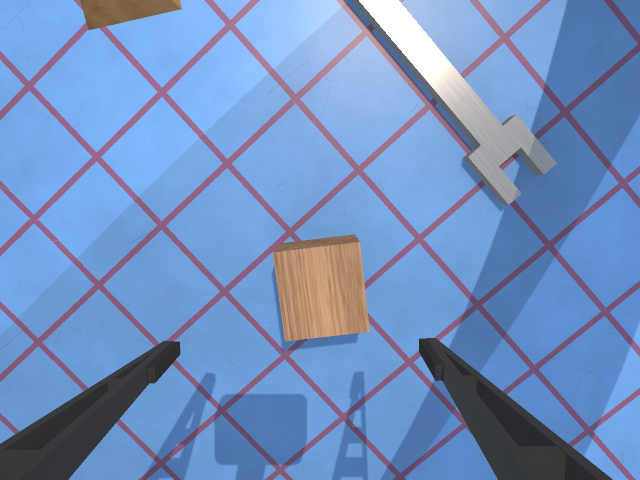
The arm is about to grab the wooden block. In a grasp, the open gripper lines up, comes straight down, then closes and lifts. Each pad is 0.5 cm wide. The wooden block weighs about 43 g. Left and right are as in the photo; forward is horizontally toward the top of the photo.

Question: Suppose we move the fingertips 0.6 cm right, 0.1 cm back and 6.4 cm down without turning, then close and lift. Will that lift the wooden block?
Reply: No

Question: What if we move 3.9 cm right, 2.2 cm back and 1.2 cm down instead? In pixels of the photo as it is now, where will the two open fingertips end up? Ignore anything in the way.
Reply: (300, 392) and (516, 390)

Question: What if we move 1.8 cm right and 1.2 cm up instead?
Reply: (225, 362) and (486, 359)

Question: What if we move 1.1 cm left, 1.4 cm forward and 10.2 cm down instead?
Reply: (222, 255) and (359, 253)

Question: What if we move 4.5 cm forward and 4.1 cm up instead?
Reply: (105, 219) and (467, 213)

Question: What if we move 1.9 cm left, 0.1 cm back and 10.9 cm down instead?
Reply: (212, 278) and (344, 276)

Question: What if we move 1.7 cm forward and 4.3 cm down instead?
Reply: (214, 270) and (397, 267)

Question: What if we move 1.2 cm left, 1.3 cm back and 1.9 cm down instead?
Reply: (168, 362) and (374, 360)

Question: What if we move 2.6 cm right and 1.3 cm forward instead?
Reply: (259, 310) and (501, 307)
